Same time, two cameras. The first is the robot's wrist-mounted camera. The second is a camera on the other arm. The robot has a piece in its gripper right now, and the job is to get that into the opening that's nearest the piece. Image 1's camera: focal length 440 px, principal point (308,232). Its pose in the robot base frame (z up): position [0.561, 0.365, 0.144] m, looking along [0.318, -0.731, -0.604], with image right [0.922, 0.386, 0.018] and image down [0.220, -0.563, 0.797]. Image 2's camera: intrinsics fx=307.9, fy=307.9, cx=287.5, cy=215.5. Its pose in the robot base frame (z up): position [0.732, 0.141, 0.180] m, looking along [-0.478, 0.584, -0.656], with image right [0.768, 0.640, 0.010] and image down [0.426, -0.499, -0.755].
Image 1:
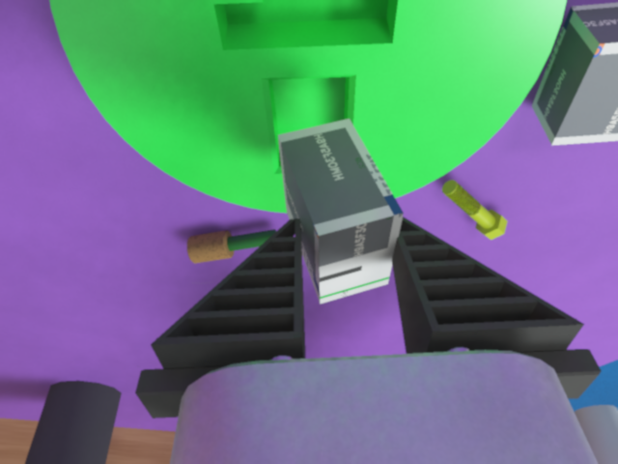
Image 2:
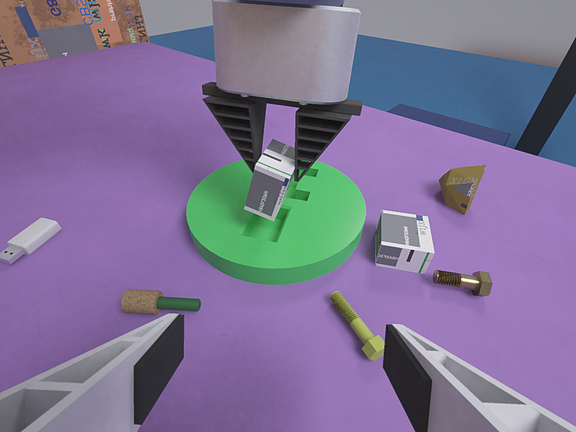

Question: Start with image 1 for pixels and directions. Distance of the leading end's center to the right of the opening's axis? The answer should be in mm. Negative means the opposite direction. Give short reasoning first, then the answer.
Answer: Leading end at (315,168), opening at (310,129)
Gap along the axis ≈ 19.9 mm
Pushed straight in, it lands at (313,129)
Its miss has a component of 3.1 px to the right
Scale that way ≈ 2.76 px/mm
Offset = 3.1 / 2.76 = 1.1 mm
Final answer: 1.1
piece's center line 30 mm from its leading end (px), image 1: (346,237)
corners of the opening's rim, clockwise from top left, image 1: (268,83), (349,80), (345,167), (278,170)
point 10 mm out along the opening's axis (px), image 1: (311,148)
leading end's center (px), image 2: (266,200)
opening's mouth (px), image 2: (266,219)
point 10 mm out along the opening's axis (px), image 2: (265,210)
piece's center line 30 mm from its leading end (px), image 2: (276,168)
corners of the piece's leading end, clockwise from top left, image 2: (260,181), (287,192), (273,221), (243,209)
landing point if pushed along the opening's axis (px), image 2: (267,220)
